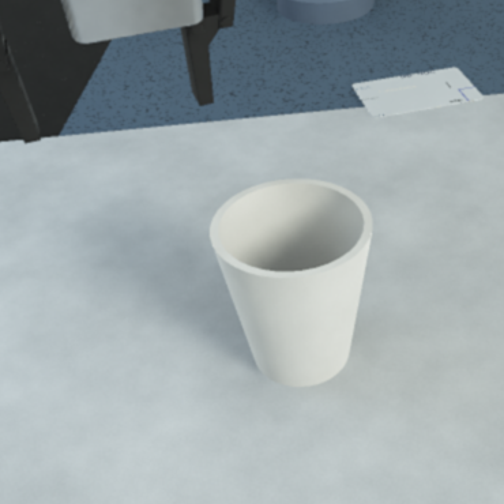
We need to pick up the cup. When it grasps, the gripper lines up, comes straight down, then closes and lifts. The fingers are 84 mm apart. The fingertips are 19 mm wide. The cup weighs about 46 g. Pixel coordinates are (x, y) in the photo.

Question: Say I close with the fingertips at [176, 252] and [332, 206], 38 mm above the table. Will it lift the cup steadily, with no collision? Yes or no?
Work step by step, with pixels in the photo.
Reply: Way in: clear.
Between the pads: nothing. They close 11 mm to the side of it.
Answer: No
